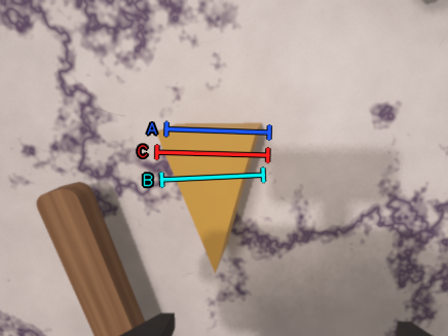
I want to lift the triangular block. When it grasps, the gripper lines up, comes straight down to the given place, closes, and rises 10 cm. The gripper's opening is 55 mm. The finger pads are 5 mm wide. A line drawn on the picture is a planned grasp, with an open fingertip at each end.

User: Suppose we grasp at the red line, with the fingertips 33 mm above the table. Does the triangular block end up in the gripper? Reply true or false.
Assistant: true
